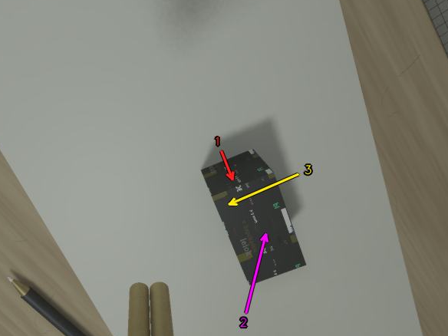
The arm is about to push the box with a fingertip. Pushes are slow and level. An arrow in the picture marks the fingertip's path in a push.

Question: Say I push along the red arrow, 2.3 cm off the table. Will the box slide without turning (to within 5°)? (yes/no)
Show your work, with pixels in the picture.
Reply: The push goes from [221, 151] to [232, 179].
In the picture, it goes mostly down.
The center of mass is at [251, 215].
The push's line passes through the center of mass.
Pushing down, through the center of mass, slides it with almost no turn.
Answer: yes
